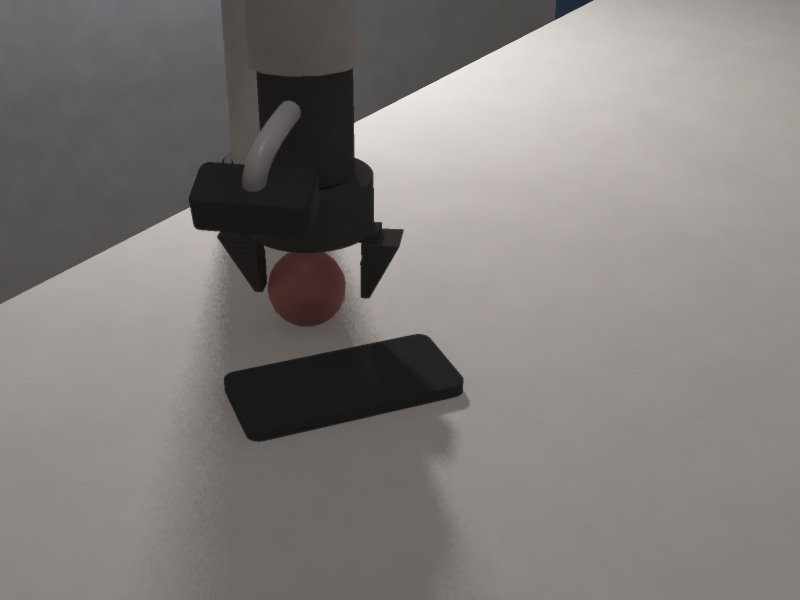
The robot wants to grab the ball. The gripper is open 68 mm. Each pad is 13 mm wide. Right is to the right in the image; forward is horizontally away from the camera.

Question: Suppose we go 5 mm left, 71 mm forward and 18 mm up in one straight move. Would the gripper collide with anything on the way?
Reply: No
